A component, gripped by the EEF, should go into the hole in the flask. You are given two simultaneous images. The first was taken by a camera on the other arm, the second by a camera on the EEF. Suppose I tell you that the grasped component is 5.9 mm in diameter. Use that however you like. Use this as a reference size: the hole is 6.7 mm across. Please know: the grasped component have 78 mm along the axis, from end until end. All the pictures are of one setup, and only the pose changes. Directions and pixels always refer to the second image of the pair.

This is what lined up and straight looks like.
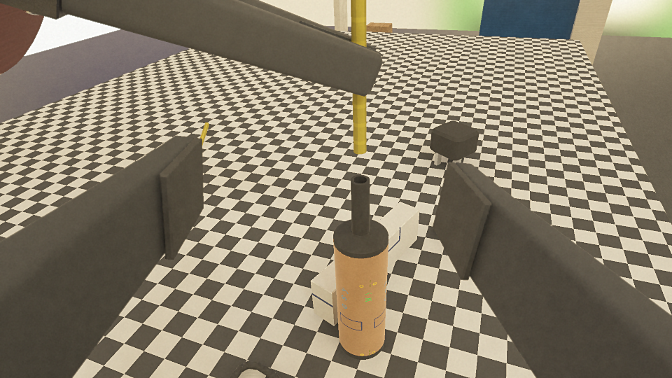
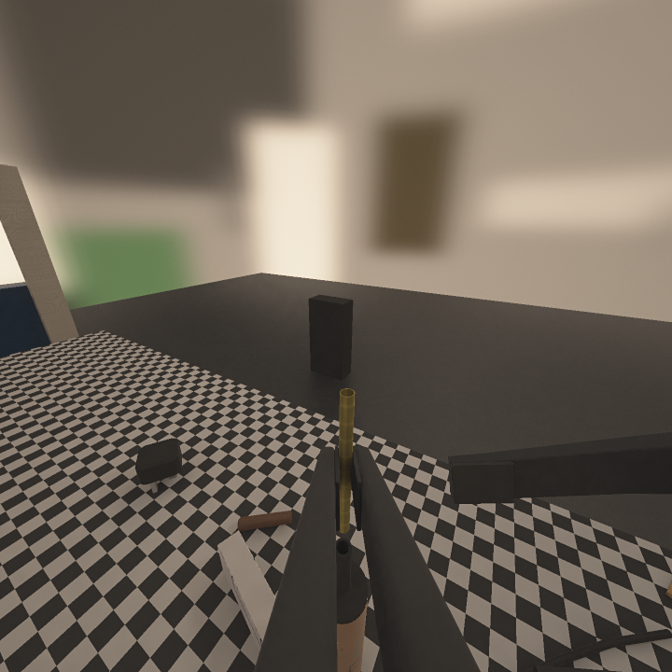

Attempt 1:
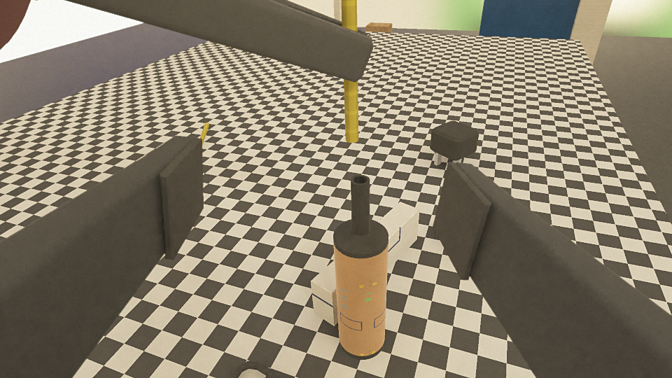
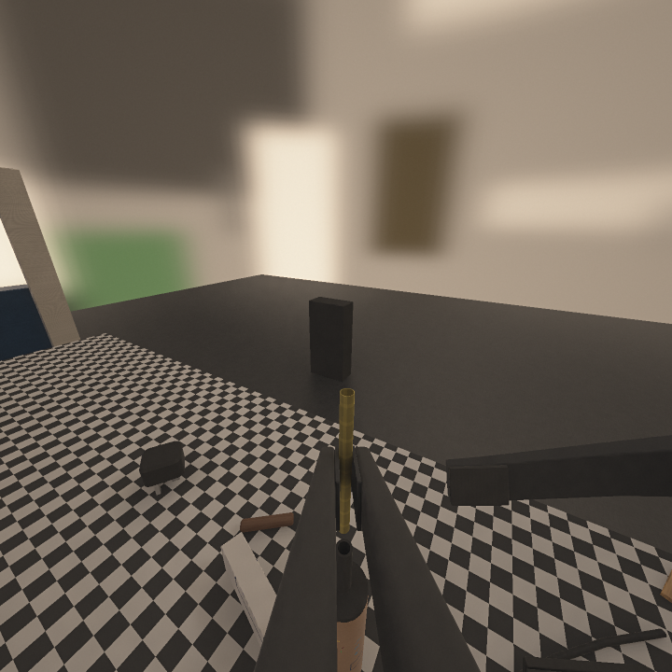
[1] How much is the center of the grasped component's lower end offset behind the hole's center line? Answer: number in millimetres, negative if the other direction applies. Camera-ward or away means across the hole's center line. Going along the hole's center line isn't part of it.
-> -3.5
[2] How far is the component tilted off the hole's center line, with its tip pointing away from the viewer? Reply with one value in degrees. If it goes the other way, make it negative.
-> 0
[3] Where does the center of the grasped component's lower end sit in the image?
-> (343, 527)
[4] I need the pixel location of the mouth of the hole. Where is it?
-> (344, 547)

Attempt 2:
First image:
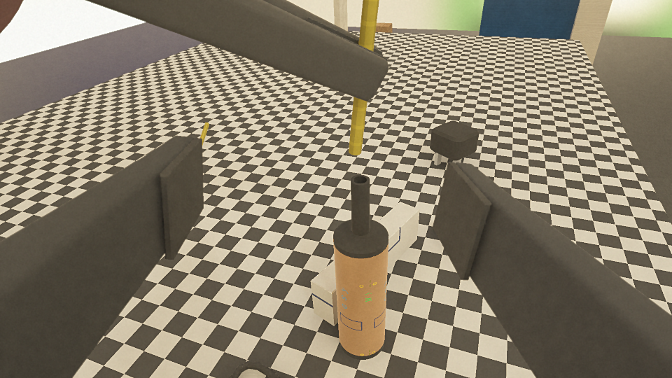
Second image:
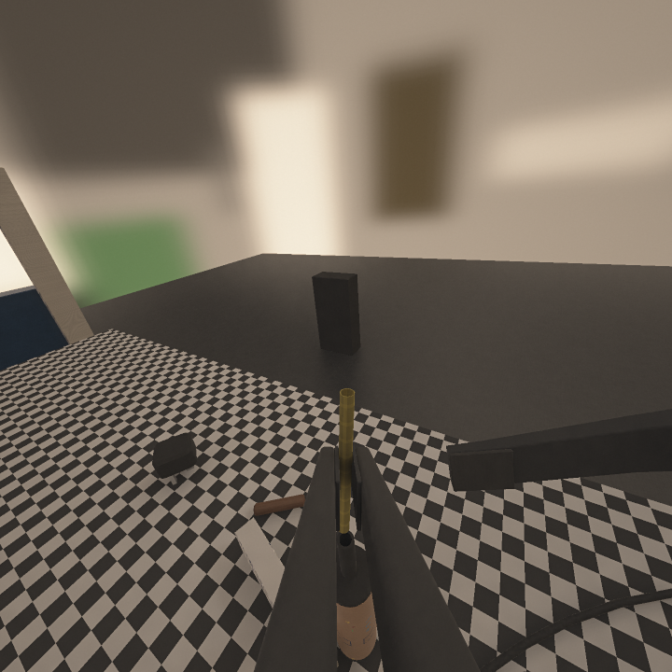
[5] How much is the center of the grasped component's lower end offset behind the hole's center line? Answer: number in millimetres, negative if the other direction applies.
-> -2.3
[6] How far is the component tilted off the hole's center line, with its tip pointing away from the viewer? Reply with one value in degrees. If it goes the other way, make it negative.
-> -5
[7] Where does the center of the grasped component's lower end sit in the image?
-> (343, 527)
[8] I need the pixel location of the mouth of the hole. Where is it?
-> (345, 539)

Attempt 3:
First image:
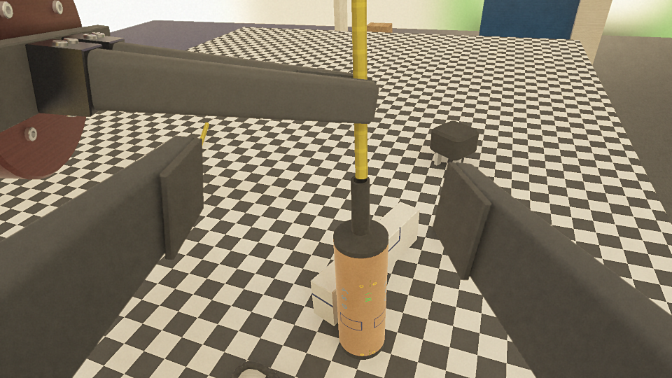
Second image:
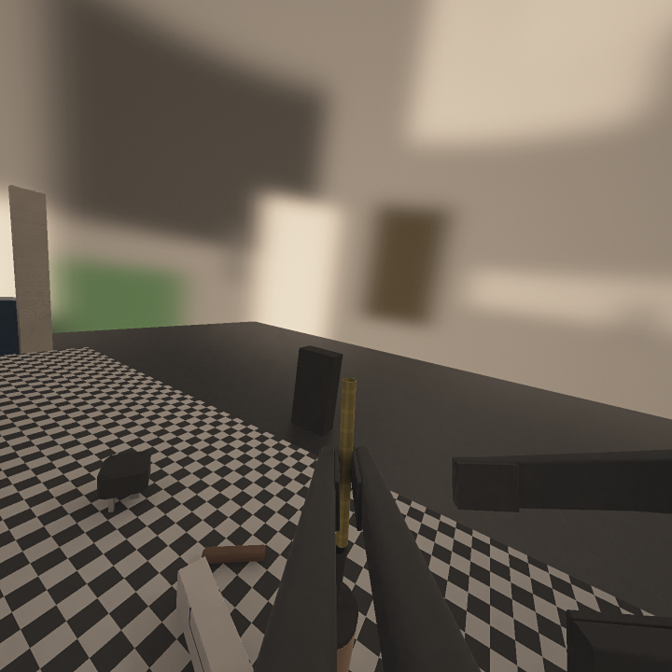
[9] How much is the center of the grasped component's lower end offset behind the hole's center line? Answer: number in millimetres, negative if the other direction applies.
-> +0.5
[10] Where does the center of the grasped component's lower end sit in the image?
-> (341, 542)
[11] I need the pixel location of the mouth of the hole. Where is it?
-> (337, 547)
